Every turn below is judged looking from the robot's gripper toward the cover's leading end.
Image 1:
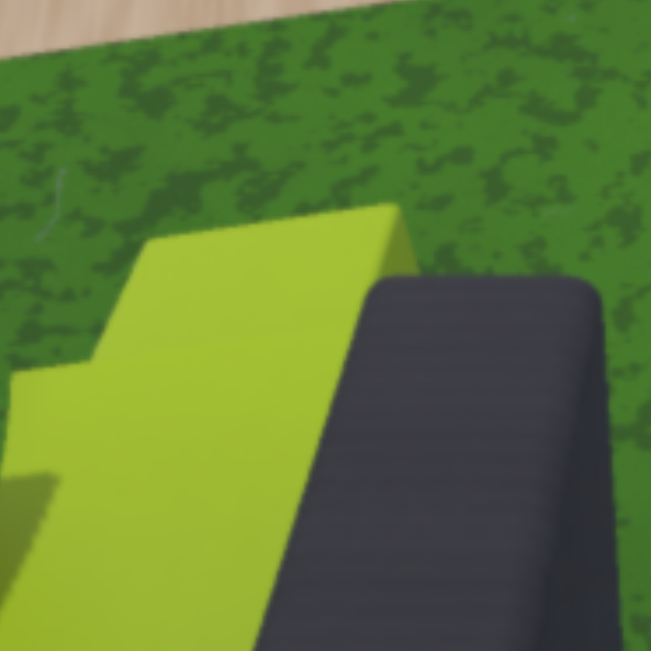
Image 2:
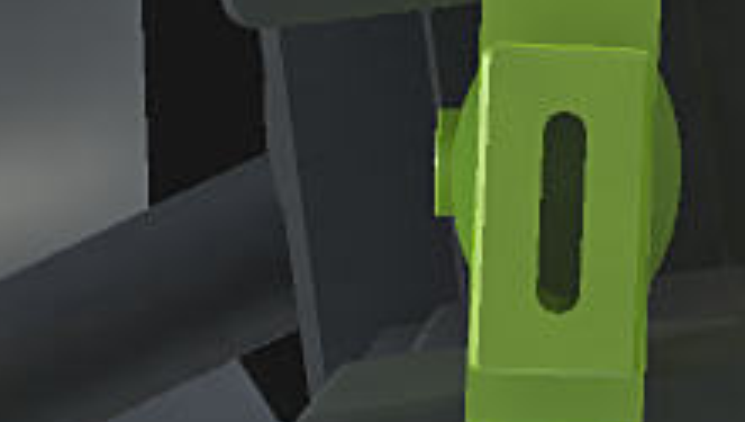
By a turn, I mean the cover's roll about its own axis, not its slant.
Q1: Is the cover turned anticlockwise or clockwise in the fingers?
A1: anticlockwise

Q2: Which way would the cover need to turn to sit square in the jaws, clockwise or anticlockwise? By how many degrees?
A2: clockwise, 10°
